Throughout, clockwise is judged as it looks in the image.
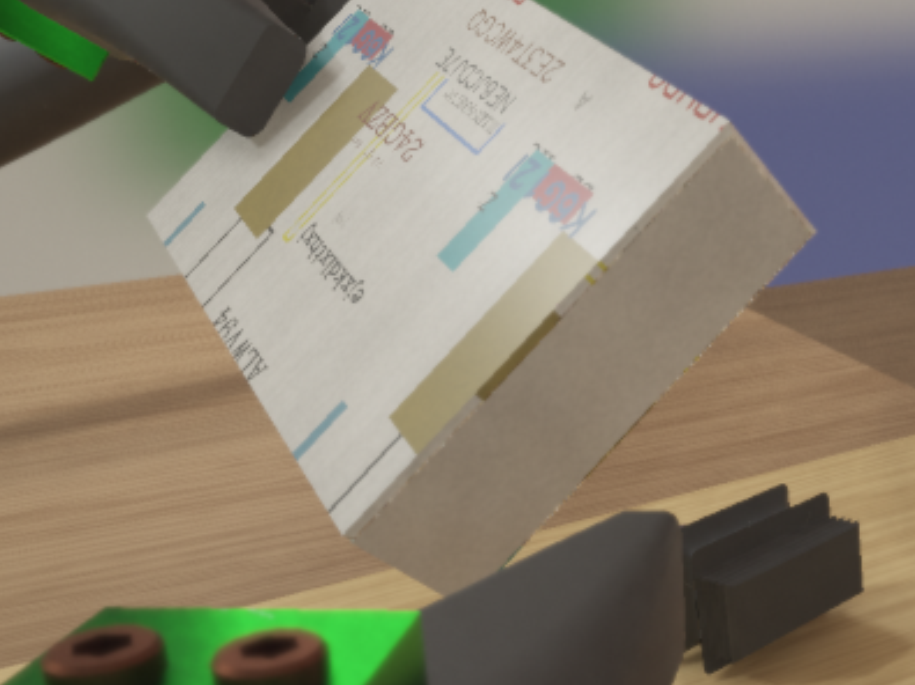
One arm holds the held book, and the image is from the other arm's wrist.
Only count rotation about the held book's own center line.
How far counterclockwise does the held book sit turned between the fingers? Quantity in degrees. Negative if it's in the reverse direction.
-11
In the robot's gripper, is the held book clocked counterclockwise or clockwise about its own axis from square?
Clockwise
